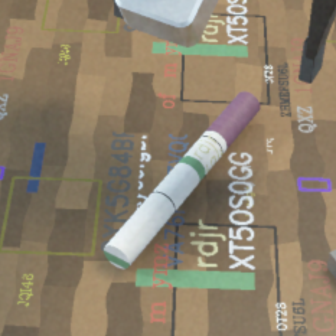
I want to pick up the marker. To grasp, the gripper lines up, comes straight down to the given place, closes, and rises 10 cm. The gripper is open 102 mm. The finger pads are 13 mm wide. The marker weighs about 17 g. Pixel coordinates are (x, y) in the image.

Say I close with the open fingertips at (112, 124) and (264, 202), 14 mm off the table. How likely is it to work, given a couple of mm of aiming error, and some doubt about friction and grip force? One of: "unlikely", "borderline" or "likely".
unlikely
